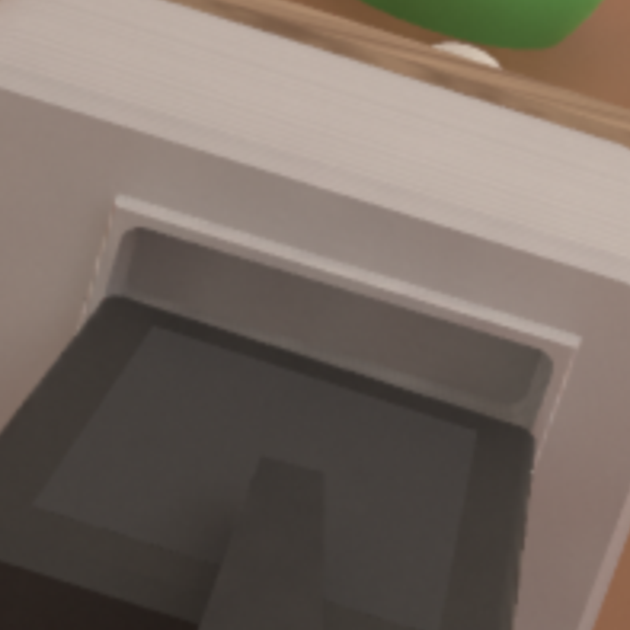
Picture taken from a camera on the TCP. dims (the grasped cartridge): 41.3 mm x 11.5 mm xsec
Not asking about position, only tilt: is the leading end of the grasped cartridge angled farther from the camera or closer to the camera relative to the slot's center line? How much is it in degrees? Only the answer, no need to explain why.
1 deg farther

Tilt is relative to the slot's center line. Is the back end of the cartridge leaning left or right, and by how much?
Left, 3°

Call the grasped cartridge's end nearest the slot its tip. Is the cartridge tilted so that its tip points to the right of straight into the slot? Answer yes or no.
yes

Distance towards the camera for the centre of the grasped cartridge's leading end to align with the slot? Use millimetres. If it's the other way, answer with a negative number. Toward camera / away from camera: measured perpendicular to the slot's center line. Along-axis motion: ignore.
+4.2

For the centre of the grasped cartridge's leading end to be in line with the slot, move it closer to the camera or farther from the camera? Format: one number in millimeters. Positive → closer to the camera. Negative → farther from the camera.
+4.2
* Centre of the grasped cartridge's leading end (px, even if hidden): (307, 410)
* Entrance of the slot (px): (325, 346)
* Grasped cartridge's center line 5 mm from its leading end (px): (297, 435)
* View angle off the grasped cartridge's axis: 28 deg
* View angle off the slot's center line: 26 deg
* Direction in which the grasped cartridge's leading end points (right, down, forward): [0.04, -0.21, 0.98]
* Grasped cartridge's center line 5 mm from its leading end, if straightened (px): (299, 436)
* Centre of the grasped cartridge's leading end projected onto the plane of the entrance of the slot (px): (315, 386)
